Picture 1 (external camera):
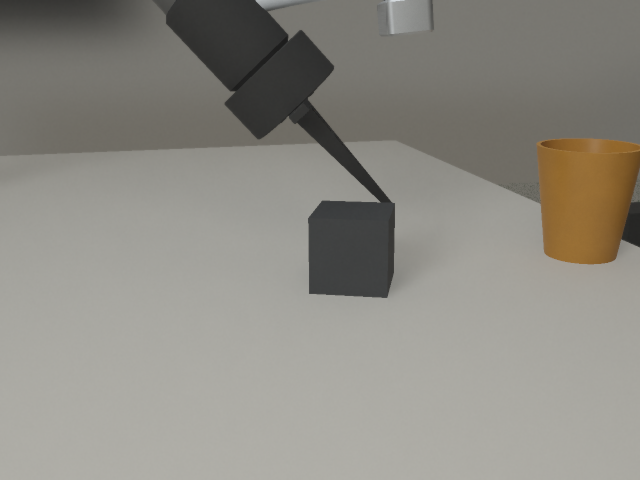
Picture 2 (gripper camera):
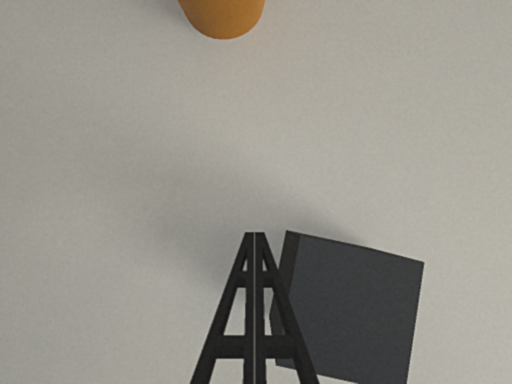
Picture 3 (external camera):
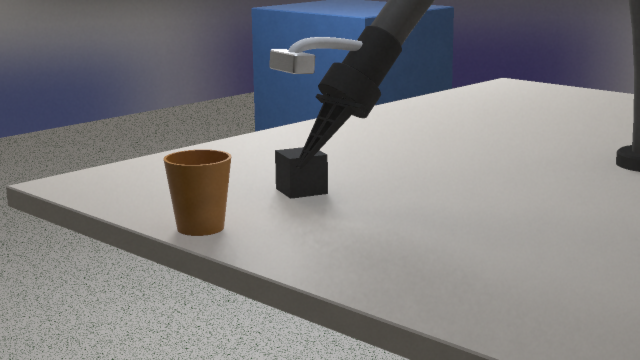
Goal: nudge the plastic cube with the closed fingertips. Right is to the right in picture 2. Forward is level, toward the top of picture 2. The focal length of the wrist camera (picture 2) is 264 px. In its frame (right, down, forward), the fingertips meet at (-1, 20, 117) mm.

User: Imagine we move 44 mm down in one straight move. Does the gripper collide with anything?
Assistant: Yes

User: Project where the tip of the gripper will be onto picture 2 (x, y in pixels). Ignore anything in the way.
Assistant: (254, 230)

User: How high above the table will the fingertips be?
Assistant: 1 mm
